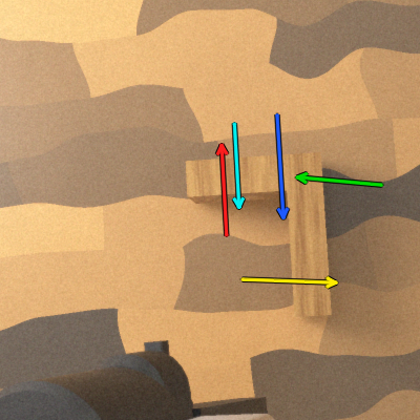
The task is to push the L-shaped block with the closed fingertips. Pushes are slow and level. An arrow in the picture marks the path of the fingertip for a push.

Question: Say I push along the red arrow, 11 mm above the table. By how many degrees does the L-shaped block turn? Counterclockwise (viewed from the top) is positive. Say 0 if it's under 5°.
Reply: -35
